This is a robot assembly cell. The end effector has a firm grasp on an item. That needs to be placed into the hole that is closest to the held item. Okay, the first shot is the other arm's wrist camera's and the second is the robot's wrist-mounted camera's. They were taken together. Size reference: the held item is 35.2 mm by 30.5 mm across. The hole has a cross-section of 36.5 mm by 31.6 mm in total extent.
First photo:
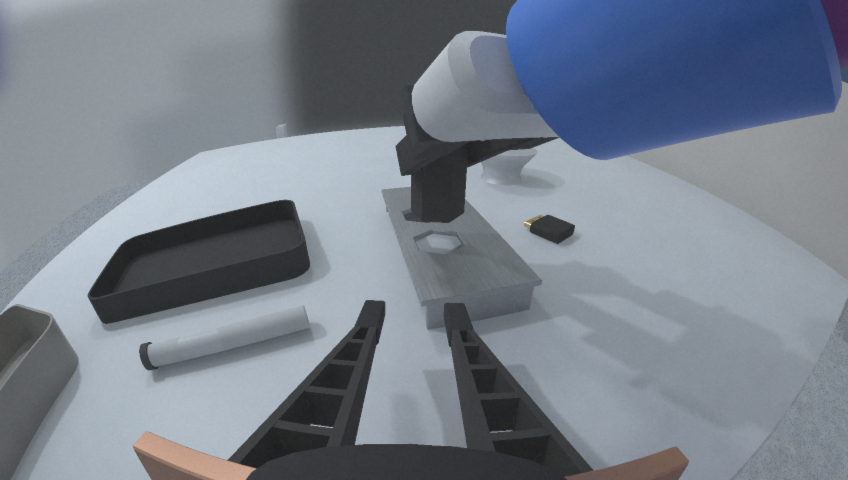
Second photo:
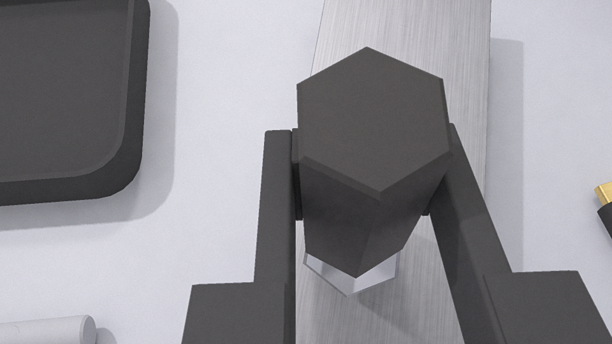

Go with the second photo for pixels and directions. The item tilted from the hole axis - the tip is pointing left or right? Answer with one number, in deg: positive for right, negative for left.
-1
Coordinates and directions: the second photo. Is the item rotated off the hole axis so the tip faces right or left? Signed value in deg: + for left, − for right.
1
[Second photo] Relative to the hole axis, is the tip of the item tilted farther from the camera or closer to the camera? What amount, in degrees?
farther, 1 deg
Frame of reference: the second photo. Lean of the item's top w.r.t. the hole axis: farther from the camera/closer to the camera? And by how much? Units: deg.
closer, 1 deg
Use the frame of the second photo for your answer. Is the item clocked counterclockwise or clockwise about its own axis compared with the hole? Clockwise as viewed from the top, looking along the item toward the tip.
counterclockwise
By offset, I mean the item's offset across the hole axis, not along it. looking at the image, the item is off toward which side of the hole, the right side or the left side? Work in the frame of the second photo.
the left side
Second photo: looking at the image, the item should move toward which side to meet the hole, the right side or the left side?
the right side
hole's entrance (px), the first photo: (439, 240)
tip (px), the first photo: (437, 213)
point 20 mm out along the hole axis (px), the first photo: (439, 214)
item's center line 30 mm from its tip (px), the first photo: (438, 169)
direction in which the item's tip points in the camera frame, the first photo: [-0.01, 0.87, 0.49]
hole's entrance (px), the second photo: (353, 244)
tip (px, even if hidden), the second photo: (352, 225)
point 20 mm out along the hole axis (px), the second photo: (356, 226)
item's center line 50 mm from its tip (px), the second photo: (364, 162)
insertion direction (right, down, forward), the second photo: [0.03, 0.41, 0.91]
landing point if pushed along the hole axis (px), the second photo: (349, 244)
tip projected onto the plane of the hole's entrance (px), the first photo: (437, 241)
